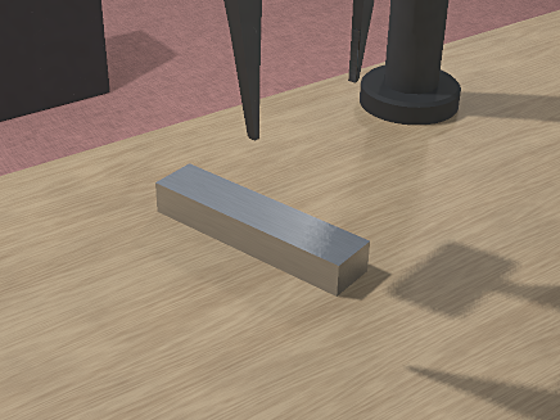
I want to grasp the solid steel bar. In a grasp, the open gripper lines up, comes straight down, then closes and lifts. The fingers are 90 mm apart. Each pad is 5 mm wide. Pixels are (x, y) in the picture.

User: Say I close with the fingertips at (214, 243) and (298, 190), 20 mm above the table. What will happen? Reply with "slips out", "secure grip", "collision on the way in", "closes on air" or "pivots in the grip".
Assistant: secure grip
